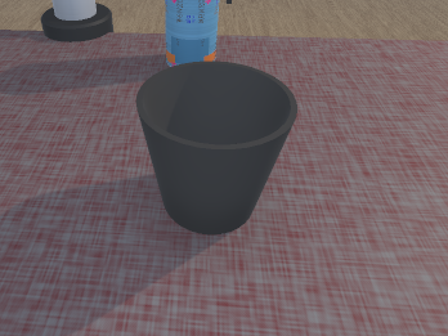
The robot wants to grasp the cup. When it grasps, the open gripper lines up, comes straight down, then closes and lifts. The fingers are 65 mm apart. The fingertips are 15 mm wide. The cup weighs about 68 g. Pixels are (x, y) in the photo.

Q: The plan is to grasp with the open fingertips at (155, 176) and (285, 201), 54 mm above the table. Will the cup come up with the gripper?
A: No.
